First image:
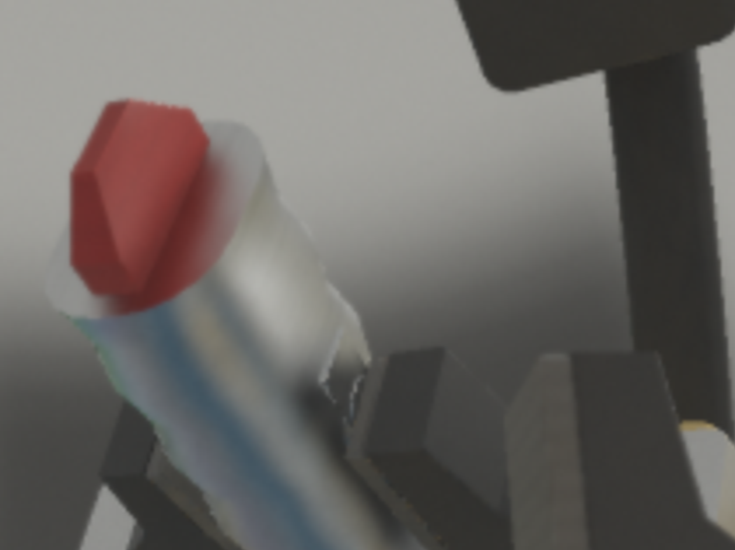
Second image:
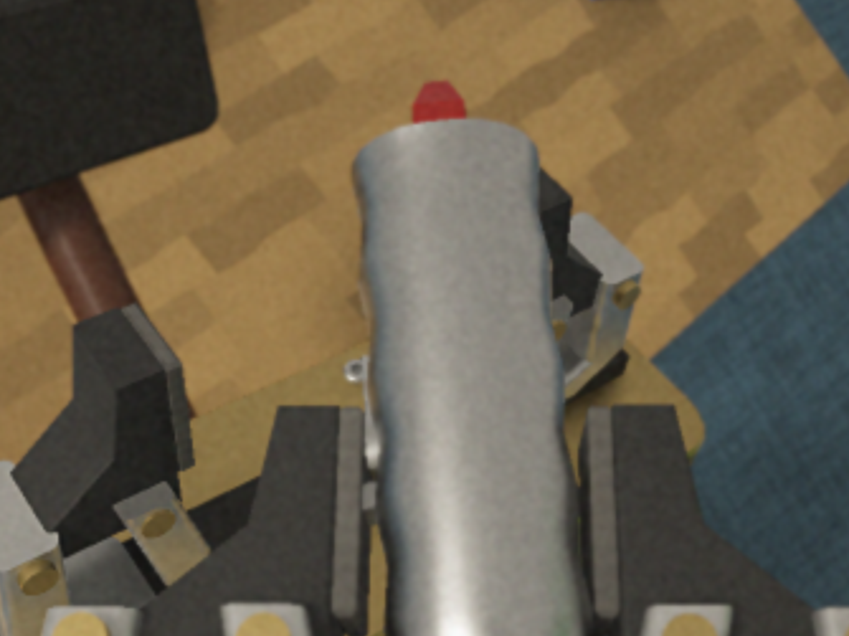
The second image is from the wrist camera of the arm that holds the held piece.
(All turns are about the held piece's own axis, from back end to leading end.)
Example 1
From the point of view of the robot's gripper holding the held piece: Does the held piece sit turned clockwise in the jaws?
no
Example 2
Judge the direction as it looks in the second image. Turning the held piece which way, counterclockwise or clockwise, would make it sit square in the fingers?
clockwise
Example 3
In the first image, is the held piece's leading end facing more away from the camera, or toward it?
toward
